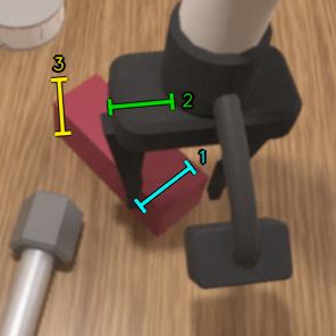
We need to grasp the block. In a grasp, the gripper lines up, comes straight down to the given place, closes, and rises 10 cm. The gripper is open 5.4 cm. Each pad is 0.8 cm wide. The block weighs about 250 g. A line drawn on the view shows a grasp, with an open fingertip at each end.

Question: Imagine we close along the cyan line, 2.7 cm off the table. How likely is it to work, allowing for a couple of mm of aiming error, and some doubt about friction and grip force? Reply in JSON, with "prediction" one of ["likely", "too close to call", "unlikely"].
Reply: {"prediction": "likely"}
